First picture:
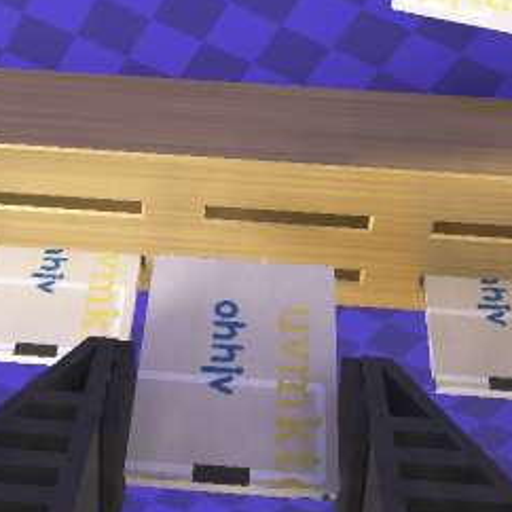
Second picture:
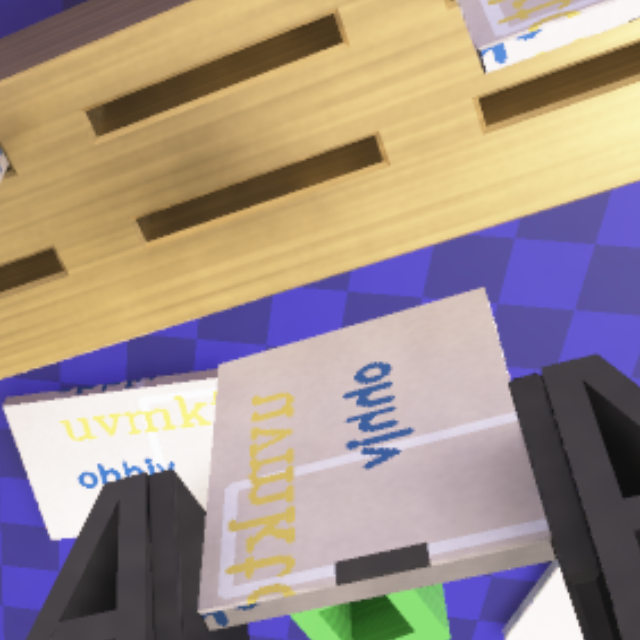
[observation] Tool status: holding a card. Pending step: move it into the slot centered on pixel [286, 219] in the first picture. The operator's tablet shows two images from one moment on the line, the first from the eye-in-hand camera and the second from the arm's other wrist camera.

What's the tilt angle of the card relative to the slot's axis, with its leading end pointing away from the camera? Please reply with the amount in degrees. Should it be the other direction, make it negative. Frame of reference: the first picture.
0
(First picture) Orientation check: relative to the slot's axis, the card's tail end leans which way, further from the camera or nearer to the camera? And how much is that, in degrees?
0 deg
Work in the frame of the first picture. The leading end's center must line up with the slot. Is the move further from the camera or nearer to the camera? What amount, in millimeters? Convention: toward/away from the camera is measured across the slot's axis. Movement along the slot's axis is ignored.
further, 9.0 mm
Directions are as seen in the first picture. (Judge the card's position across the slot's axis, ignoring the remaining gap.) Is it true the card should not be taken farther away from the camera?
No
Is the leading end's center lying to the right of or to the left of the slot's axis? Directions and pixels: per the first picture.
left
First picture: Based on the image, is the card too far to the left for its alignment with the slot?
Yes
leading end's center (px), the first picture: (244, 264)
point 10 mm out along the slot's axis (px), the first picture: (285, 272)
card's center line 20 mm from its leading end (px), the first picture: (236, 394)
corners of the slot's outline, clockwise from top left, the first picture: (204, 207), (370, 218), (368, 231), (204, 220)
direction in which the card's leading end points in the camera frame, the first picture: [0.07, -0.64, 0.76]
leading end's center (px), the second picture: (349, 335)
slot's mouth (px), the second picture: (255, 193)
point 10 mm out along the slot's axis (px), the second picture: (253, 240)
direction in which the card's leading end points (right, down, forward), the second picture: [0.16, -0.58, 0.80]
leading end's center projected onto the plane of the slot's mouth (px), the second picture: (342, 248)
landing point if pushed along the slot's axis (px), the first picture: (249, 176)
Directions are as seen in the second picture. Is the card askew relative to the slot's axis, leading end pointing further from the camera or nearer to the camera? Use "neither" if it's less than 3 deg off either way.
neither
